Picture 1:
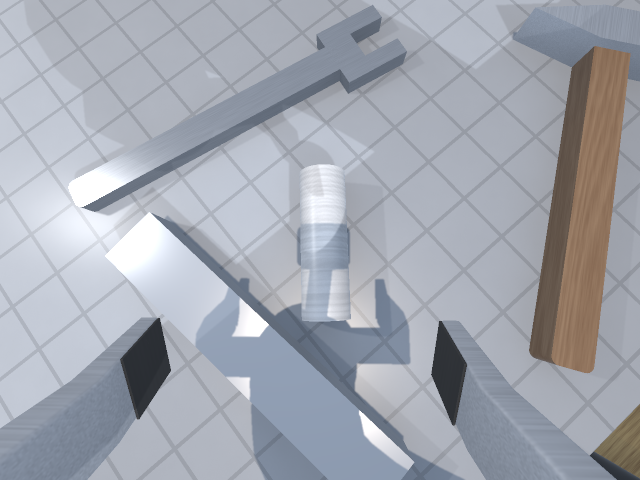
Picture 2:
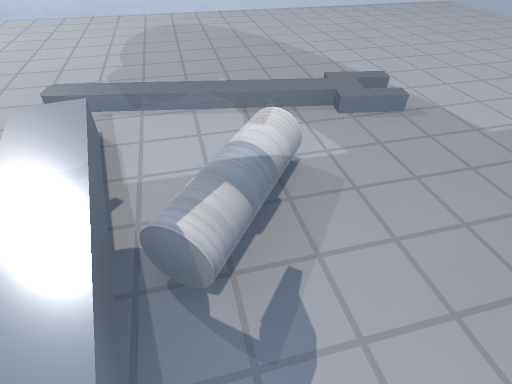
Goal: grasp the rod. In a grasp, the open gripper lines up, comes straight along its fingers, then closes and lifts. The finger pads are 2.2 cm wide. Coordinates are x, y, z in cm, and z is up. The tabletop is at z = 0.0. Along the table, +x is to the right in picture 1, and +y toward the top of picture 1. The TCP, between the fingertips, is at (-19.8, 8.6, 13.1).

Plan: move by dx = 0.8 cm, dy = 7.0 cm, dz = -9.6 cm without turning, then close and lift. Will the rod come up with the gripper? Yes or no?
No
